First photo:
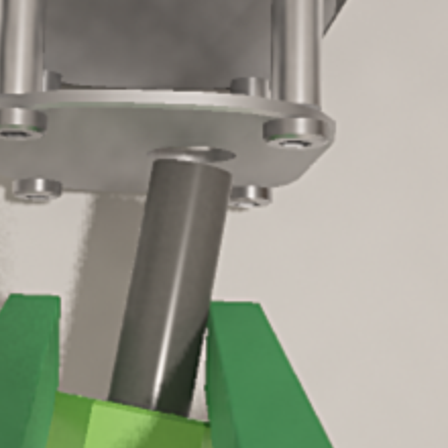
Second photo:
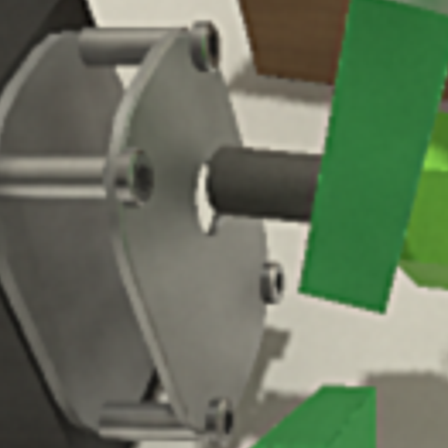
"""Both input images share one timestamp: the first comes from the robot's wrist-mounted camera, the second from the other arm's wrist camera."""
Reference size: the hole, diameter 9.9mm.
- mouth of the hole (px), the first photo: [191, 155]
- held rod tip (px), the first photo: [193, 169]
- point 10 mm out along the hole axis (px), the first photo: [189, 244]
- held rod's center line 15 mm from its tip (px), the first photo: [167, 305]
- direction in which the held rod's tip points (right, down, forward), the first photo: [0.20, -0.97, 0.16]
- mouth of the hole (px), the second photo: [211, 198]
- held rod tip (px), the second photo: [223, 180]
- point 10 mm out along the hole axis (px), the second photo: [287, 198]
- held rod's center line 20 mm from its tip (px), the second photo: [370, 194]
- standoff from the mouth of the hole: 2.2 mm
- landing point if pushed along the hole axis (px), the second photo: [206, 180]
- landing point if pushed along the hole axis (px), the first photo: [193, 149]
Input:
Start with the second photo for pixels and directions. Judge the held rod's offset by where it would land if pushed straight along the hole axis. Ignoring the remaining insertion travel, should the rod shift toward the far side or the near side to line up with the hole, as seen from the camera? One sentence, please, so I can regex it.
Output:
It should shift toward the far side.
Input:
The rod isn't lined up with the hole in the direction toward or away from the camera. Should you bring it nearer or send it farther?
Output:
Farther
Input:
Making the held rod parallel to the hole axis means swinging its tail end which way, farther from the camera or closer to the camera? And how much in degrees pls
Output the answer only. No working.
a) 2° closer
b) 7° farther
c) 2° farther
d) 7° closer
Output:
b
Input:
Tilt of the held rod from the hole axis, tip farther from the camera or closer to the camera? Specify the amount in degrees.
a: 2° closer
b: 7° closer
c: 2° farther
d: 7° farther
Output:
d
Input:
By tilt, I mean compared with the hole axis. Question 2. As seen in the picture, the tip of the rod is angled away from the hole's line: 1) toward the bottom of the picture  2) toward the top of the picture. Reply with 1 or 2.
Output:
2
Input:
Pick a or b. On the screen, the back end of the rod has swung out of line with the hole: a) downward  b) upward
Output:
a
